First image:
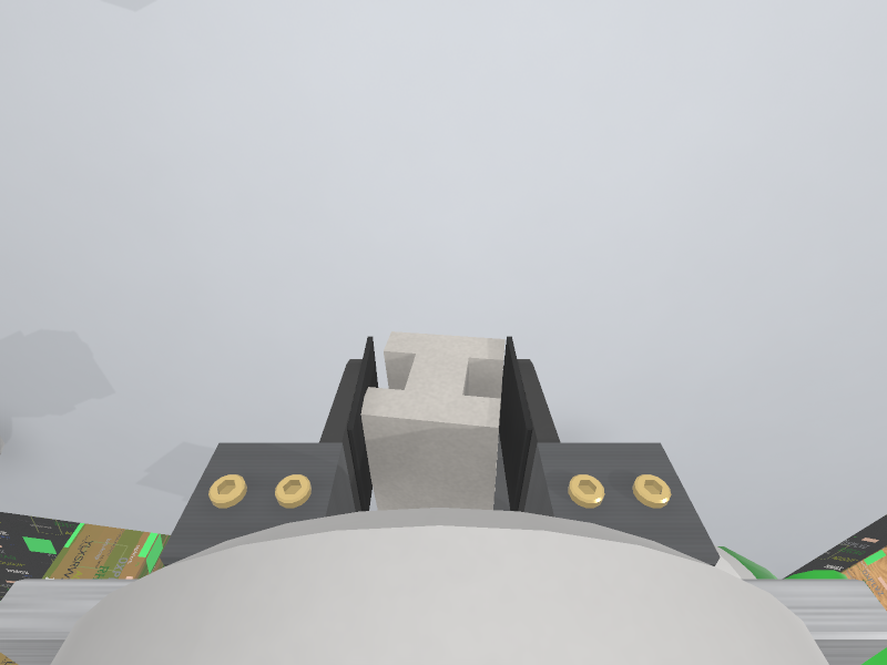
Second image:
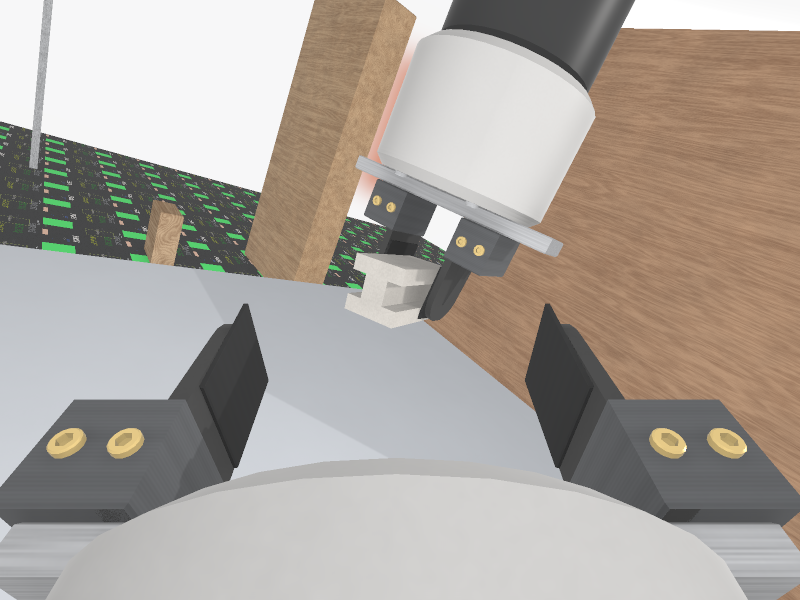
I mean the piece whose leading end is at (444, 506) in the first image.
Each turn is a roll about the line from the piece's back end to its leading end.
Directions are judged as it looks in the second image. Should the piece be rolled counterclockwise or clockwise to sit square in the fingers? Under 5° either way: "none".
clockwise
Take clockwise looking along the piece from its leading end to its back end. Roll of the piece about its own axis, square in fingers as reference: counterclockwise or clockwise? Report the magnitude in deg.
counterclockwise, 9°
